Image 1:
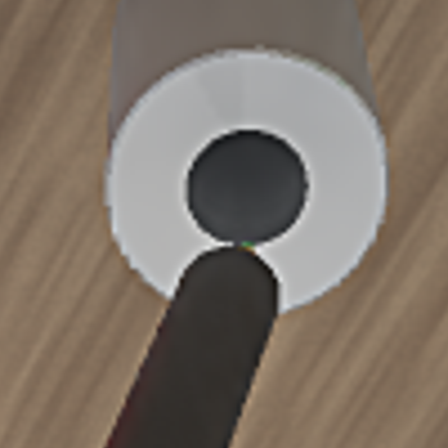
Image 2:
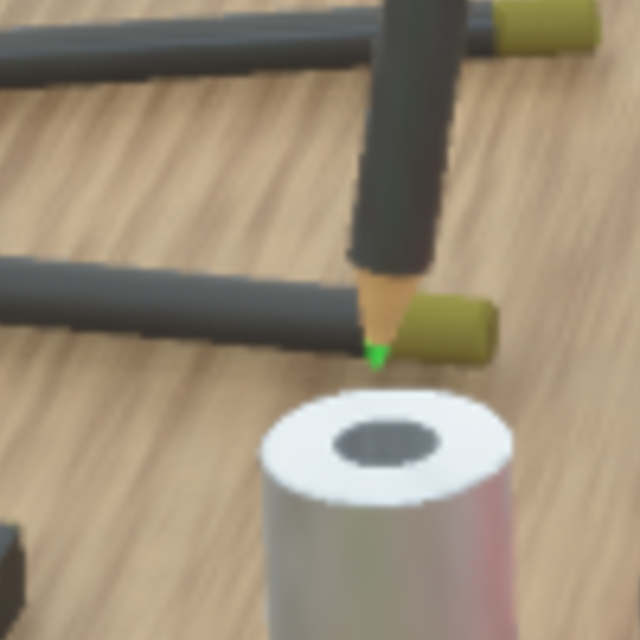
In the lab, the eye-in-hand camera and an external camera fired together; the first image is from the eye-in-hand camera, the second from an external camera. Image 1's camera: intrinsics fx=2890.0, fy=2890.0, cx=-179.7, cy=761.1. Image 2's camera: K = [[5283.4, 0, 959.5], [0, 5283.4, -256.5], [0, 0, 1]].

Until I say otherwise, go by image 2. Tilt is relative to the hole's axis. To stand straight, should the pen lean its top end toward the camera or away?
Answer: toward
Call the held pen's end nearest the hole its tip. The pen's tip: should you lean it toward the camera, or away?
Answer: away
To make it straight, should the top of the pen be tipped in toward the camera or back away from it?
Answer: It should be tipped 3 degrees in toward the camera.
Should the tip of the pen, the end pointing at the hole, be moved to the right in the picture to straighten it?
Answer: Yes
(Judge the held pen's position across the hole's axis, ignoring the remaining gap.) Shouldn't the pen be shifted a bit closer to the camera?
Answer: Yes
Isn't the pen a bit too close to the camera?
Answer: No
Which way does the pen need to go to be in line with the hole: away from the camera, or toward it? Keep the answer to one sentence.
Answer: It needs to go toward the camera.
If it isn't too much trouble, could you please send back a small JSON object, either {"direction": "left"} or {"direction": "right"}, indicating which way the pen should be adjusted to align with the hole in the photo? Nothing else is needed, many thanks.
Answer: {"direction": "right"}
